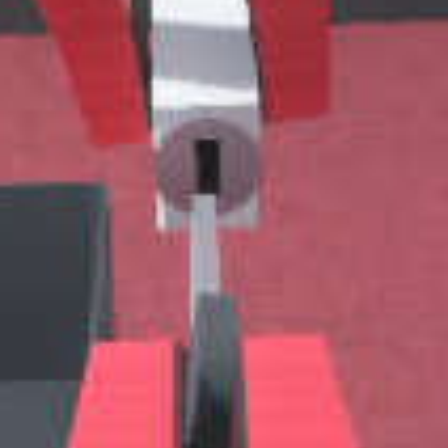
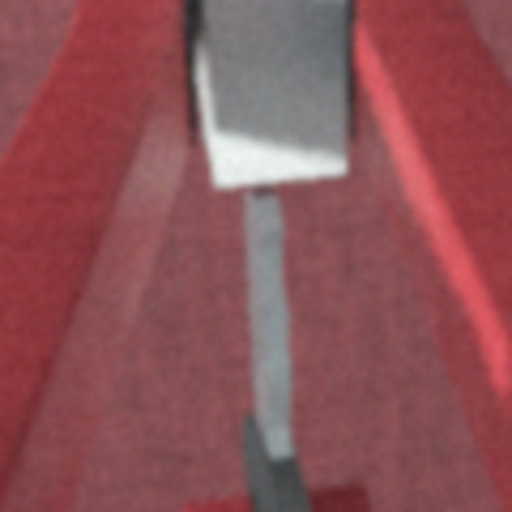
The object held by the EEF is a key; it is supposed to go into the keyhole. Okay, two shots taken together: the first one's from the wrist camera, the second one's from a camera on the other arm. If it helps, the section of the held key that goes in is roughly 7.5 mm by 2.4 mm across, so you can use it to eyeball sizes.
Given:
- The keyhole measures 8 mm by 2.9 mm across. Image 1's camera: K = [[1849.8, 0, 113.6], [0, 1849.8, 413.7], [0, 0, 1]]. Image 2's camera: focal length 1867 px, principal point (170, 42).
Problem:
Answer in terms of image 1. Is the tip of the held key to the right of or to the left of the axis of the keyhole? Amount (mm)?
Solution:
Left, 0.9 mm
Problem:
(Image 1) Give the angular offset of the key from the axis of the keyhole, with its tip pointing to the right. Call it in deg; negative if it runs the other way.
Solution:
0.2
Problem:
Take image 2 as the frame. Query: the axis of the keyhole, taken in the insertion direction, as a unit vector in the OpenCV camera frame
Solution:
[-0.06, -0.81, -0.59]
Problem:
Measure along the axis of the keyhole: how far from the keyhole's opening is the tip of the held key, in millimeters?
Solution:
8.8 mm
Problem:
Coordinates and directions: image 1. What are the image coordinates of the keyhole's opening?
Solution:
(208, 168)
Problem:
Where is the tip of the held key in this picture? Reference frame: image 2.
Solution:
(263, 191)
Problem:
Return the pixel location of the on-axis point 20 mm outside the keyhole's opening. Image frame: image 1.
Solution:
(212, 253)
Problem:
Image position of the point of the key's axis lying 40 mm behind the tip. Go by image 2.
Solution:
(276, 477)
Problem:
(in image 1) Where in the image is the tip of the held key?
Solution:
(202, 207)
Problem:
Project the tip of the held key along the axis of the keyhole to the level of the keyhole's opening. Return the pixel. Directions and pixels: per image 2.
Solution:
(260, 124)
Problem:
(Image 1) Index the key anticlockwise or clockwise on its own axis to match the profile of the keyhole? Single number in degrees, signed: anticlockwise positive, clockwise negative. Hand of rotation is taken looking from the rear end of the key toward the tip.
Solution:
7.2
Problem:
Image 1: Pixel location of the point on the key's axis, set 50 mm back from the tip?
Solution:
(210, 430)
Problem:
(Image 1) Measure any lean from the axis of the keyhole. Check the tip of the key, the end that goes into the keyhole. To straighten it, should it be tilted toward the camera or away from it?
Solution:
Toward the camera
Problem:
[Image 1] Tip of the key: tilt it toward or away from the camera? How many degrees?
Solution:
Toward, 4.9°
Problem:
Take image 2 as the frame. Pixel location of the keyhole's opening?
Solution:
(269, 125)
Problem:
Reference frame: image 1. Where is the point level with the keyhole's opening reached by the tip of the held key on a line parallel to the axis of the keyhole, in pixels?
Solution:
(200, 171)
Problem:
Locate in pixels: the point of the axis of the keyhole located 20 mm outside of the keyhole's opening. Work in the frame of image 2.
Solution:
(275, 272)
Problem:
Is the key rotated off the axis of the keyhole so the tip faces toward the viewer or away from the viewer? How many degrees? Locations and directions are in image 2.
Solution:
Away, 4.8°
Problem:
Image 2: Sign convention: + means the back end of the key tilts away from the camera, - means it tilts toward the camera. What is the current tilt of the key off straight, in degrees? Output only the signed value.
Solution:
-4.8
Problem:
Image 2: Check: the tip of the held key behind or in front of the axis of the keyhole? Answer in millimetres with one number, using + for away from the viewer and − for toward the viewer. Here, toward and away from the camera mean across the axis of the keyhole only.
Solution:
0.3
